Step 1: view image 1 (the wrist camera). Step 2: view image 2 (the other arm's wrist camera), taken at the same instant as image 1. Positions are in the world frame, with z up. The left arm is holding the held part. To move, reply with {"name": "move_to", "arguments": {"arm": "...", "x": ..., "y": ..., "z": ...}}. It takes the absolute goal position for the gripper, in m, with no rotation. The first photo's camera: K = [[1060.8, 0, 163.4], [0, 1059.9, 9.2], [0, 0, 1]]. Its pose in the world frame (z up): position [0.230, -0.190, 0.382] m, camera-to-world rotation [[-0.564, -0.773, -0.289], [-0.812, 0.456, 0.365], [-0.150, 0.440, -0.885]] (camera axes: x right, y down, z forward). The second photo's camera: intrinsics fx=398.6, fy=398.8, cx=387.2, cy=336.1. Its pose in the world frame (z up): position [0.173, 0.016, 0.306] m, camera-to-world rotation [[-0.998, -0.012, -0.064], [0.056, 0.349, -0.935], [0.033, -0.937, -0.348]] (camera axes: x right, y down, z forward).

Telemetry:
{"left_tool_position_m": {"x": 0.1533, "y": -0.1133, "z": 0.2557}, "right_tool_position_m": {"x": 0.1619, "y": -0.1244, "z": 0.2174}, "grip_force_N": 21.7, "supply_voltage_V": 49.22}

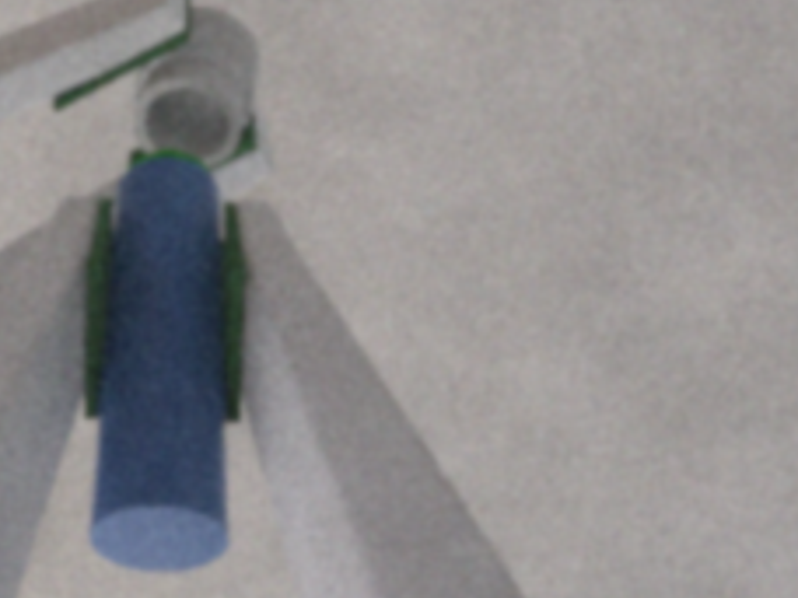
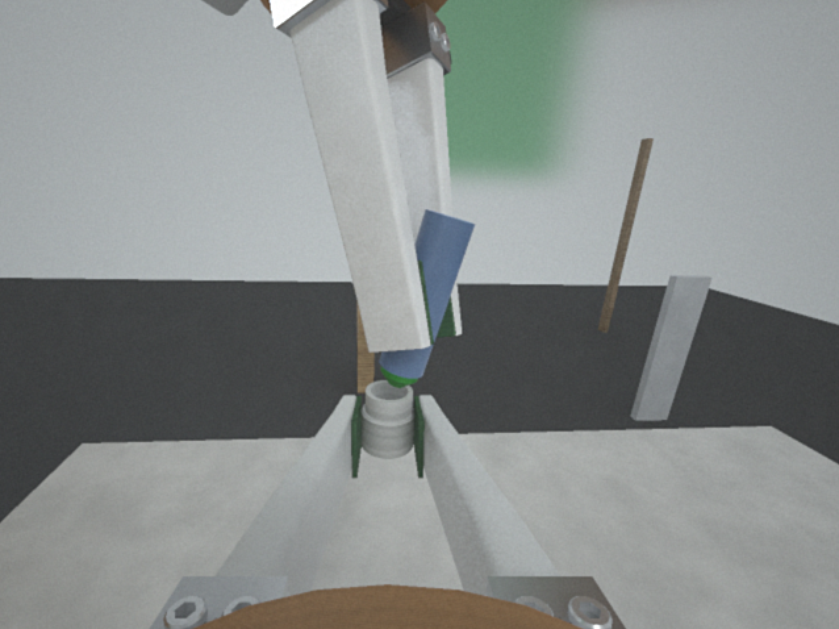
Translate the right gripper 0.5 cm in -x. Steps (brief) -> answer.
Now at {"x": 0.1619, "y": -0.1244, "z": 0.2174}
Move by {"x": -0.0050, "y": 0.0000, "z": 0.0000}
x: 0.1619 - 0.0050 = 0.1569
y: -0.1244 + 0.0000 = -0.1244
z: 0.2174 + 0.0000 = 0.2174
So: {"name": "move_to", "arguments": {"arm": "right", "x": 0.1569, "y": -0.1244, "z": 0.2174}}
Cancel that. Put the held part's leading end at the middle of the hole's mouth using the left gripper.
{"name": "move_to", "arguments": {"arm": "left", "x": 0.1553, "y": -0.1173, "z": 0.2505}}
